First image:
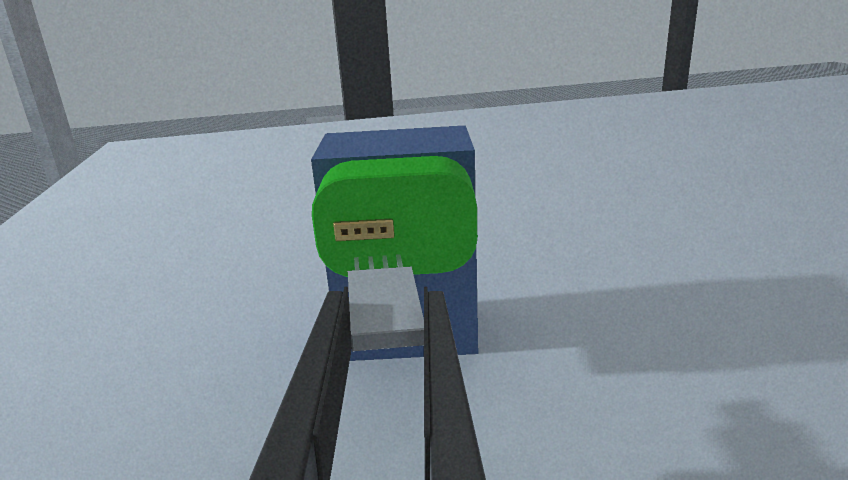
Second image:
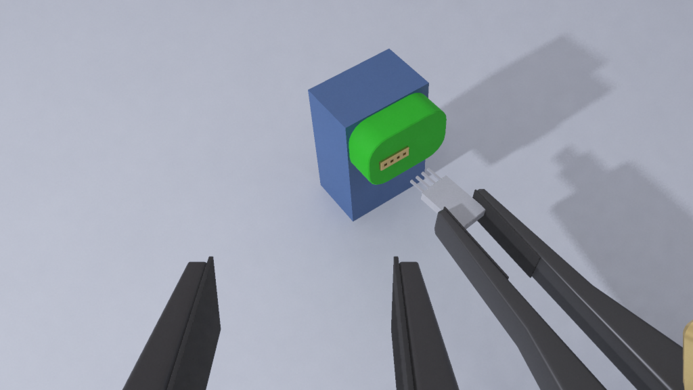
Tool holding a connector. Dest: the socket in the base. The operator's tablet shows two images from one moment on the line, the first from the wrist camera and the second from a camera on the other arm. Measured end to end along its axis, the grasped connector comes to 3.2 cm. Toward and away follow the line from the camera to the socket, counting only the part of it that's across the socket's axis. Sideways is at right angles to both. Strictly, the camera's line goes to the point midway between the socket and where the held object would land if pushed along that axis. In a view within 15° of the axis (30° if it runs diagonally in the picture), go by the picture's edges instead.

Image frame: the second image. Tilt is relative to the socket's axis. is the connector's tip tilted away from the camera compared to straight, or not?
no
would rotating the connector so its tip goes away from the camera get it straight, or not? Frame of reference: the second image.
yes
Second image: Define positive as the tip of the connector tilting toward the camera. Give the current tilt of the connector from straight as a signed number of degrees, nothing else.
8
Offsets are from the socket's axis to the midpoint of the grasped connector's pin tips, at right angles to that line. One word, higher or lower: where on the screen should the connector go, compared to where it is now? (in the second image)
lower
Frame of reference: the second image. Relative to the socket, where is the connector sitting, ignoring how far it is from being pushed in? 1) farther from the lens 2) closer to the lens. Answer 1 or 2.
1
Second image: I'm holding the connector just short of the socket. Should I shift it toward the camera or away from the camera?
I should shift it toward the camera.
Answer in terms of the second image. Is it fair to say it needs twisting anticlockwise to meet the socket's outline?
Yes
